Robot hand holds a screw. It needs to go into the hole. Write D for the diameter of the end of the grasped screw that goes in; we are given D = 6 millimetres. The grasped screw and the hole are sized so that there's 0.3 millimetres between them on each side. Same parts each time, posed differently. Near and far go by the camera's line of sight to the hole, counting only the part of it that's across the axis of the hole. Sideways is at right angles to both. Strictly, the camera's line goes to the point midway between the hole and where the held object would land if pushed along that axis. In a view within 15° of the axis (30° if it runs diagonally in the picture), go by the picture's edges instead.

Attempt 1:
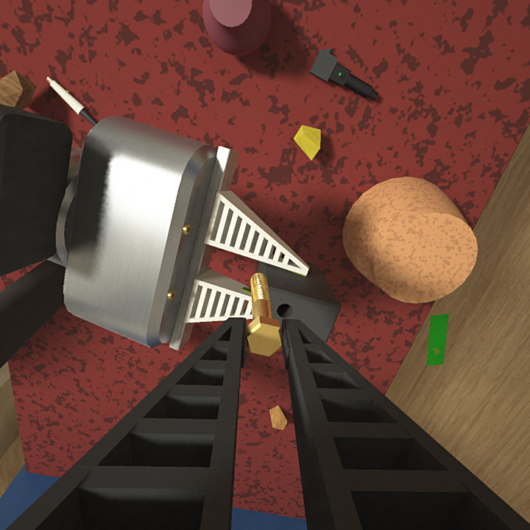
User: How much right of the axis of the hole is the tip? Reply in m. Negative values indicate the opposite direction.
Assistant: -0.0086
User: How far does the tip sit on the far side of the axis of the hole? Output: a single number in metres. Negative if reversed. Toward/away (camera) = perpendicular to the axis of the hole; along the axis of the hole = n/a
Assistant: -0.0199
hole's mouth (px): (284, 310)
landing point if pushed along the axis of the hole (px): (258, 269)

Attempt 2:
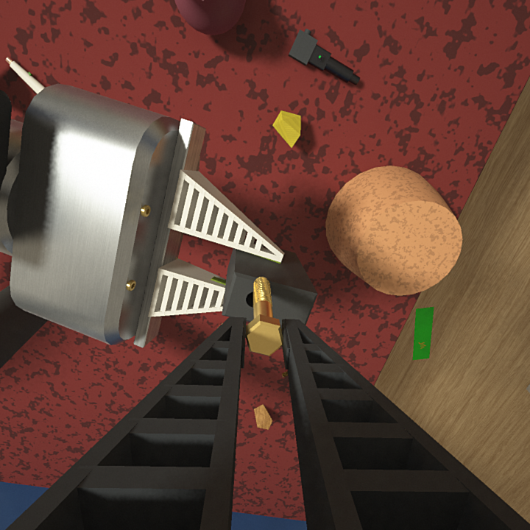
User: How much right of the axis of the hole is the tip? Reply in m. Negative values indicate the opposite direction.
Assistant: 0.0033
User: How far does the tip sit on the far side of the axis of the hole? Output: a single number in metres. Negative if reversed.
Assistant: -0.0063
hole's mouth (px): (254, 299)
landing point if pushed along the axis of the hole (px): (261, 283)

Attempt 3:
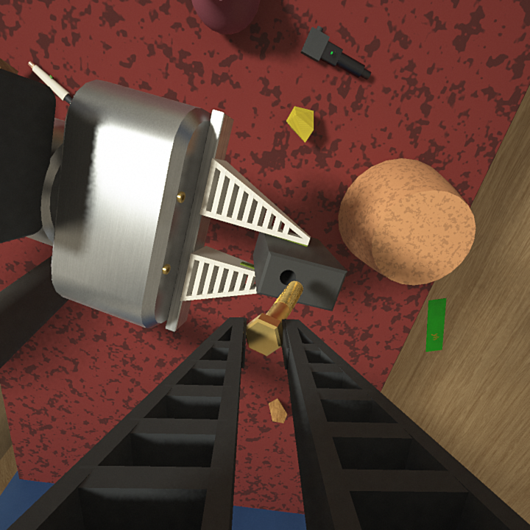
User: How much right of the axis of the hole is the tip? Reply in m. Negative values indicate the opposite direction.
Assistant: 0.0013
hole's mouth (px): (287, 277)
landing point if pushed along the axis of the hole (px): (291, 277)

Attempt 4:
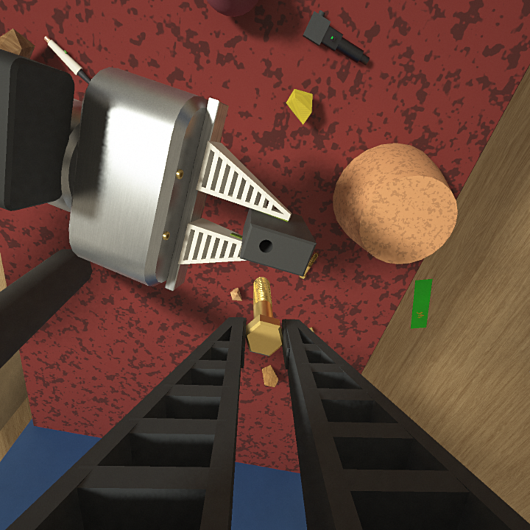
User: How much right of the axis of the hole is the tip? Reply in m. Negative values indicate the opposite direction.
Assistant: -0.0029
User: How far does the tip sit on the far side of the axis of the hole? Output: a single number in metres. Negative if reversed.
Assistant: 0.0013
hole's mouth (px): (266, 246)
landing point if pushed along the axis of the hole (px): (260, 249)

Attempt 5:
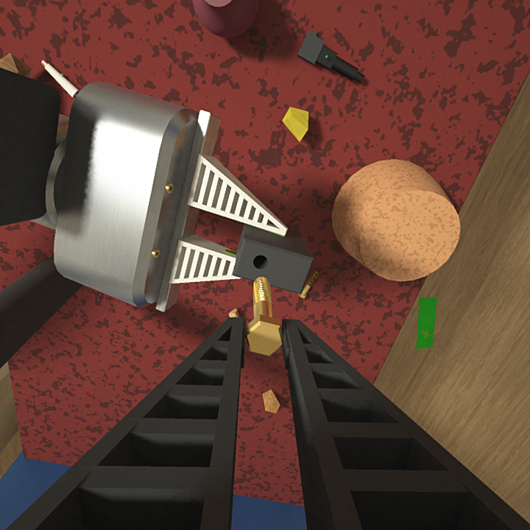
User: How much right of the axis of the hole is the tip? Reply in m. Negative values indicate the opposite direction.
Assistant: 0.0000
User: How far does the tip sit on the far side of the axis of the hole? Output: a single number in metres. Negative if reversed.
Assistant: 0.0000
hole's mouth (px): (260, 262)
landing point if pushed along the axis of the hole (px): (260, 262)

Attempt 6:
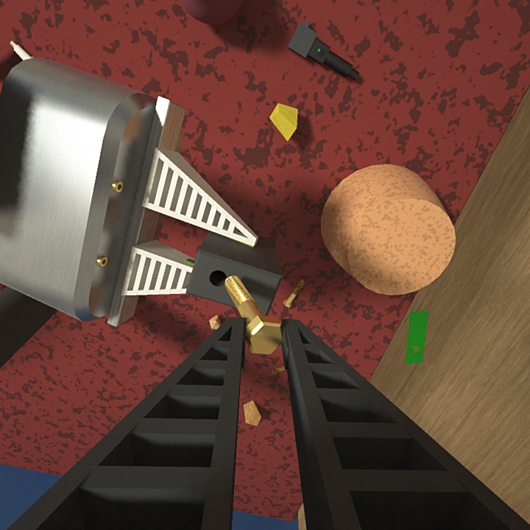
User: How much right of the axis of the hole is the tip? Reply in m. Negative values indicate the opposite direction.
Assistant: 0.0055
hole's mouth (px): (218, 278)
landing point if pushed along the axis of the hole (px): (233, 278)

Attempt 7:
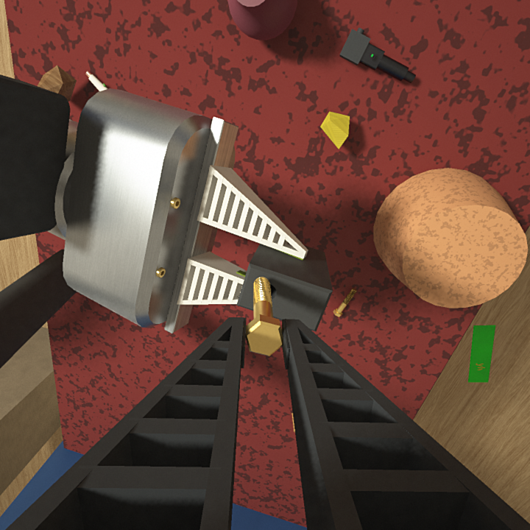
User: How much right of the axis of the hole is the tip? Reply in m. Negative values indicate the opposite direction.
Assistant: -0.0032
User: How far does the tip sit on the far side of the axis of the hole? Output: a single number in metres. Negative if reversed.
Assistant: -0.0037
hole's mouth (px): (267, 292)
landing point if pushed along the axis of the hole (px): (262, 281)

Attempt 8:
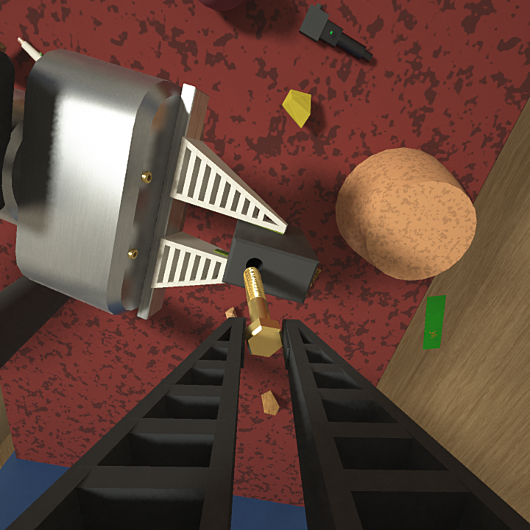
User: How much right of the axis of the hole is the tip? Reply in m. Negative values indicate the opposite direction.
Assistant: -0.0011
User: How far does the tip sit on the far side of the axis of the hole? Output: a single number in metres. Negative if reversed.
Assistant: 0.0018
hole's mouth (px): (254, 266)
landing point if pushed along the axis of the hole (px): (251, 270)
